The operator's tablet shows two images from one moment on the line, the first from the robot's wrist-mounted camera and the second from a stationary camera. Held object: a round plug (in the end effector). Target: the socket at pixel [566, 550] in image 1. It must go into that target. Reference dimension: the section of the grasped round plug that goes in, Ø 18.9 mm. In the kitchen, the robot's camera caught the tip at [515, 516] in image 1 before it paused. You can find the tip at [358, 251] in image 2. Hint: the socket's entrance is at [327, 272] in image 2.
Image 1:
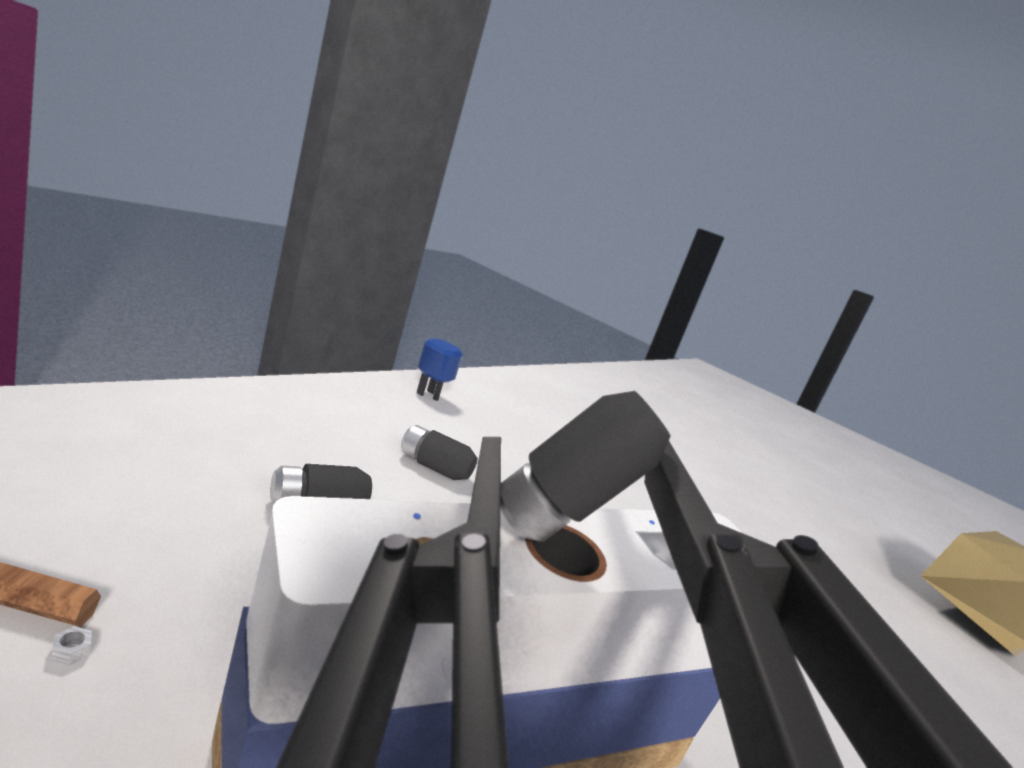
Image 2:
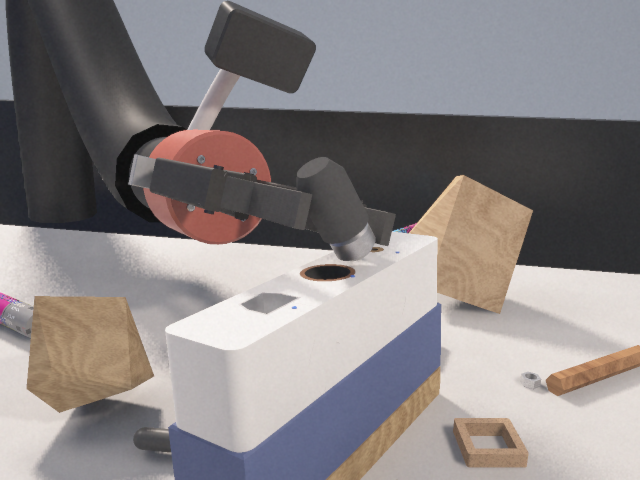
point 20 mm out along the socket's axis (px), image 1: [593, 491]
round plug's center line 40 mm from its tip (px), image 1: [635, 425]
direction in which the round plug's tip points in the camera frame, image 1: [-0.75, 0.62, 0.23]
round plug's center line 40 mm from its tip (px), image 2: [318, 177]
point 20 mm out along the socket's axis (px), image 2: [325, 226]
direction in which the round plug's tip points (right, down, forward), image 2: [0.44, 0.75, 0.49]
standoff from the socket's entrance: 0.62 cm
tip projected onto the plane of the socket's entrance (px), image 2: [358, 264]
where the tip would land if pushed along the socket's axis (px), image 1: [507, 534]

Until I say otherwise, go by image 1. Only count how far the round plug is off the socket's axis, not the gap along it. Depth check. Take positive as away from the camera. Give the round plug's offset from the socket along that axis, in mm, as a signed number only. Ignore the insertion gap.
-5.5

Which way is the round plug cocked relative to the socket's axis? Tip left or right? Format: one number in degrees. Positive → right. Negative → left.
-28

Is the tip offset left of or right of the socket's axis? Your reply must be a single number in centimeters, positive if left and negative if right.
1.59

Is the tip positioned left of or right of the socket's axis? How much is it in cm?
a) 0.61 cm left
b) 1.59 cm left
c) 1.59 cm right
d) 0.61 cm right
b

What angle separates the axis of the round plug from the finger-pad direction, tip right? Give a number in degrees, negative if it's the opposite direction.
-48

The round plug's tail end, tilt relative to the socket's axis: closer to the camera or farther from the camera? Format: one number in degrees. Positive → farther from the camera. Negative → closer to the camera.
11

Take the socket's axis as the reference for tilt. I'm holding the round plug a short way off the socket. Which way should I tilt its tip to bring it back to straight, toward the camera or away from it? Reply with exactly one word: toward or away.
away

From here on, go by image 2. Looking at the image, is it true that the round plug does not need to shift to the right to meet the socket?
Yes

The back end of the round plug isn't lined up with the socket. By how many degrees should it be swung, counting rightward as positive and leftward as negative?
+23°

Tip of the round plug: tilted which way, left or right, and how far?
23° to the right
